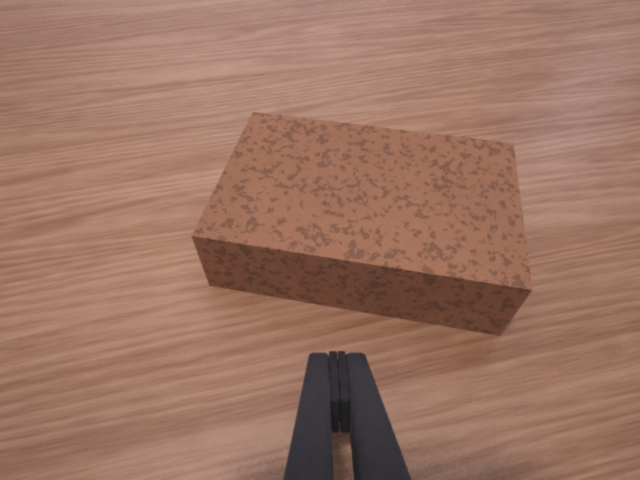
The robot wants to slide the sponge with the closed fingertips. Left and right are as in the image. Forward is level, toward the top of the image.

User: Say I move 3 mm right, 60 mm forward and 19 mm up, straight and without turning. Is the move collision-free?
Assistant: No.
